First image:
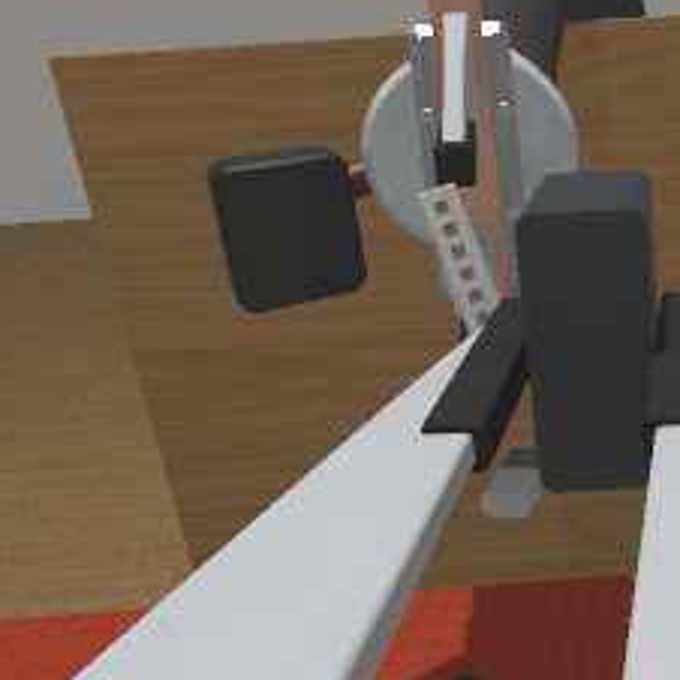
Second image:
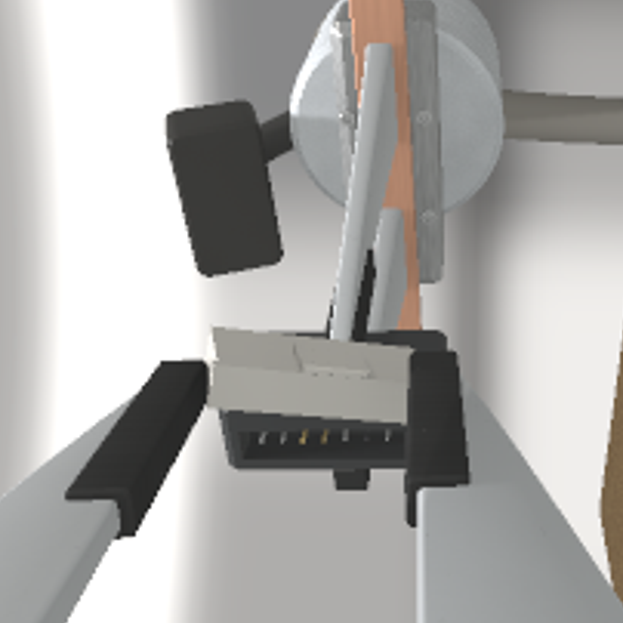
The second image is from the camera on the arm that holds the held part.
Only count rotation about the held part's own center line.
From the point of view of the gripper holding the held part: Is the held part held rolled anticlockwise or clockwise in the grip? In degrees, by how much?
15 degrees clockwise
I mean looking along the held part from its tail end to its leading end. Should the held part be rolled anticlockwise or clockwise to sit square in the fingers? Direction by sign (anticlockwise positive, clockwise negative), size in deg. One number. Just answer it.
15
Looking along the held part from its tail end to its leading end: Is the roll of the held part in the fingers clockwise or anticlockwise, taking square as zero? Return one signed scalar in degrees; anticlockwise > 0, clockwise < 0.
-15
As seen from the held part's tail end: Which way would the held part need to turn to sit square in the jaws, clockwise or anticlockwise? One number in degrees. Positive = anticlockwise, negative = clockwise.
15
